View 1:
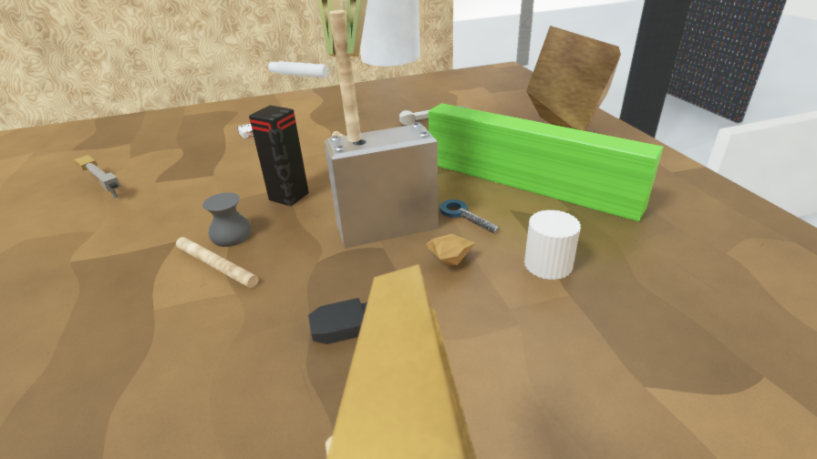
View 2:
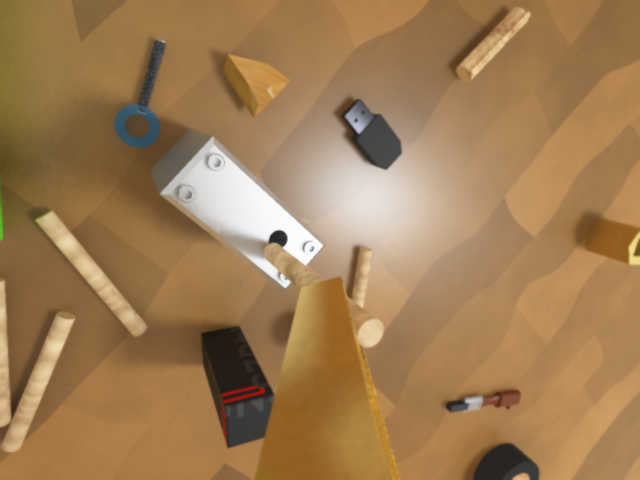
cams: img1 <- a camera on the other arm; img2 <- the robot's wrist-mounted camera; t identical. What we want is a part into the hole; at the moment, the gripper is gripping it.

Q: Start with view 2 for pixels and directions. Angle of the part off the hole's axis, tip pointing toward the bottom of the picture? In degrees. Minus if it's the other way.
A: 0

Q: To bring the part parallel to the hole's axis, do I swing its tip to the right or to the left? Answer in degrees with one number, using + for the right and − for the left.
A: 3

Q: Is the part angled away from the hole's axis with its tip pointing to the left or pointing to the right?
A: Left

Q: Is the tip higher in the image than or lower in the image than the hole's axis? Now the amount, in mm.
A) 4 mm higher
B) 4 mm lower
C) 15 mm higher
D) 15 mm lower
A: B

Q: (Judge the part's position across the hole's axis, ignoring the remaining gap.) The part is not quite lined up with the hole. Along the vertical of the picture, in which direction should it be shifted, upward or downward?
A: Upward

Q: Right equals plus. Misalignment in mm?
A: -2 mm
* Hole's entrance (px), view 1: (359, 142)
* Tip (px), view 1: (354, 138)
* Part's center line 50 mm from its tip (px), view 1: (341, 42)
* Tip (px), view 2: (272, 252)
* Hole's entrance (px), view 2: (278, 239)
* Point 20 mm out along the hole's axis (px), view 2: (298, 257)
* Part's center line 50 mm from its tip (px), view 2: (341, 309)
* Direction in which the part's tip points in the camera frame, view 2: [-0.45, -0.25, 0.85]
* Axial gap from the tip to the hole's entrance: 0 mm
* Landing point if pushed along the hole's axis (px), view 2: (272, 252)
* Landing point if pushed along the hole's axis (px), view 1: (354, 139)

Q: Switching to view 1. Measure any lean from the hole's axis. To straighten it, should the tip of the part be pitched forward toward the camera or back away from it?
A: The tip should be pitched forward toward the camera.

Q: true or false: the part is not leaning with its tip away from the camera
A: false

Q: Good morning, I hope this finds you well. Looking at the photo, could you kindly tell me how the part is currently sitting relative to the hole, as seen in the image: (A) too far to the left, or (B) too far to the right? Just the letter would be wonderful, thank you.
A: A

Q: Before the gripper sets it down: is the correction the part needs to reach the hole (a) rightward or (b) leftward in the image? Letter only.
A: a
